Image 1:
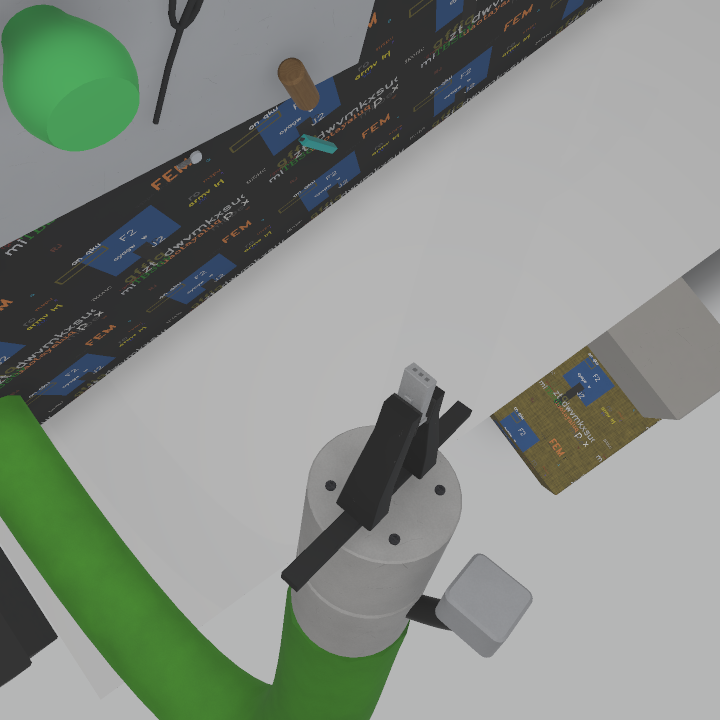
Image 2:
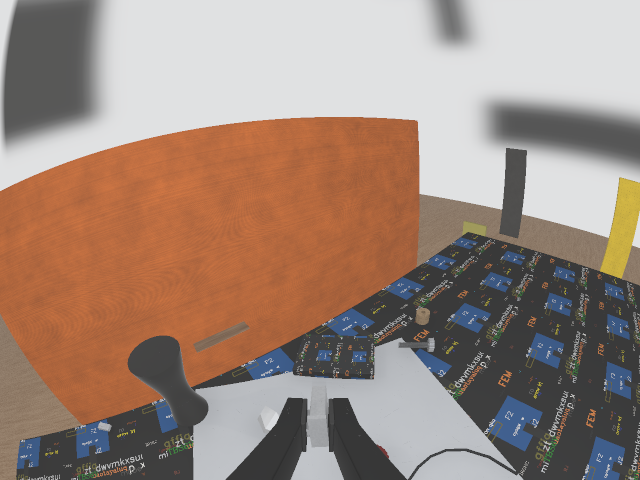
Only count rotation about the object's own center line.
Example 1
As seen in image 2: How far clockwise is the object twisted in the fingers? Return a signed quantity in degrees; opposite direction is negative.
-5
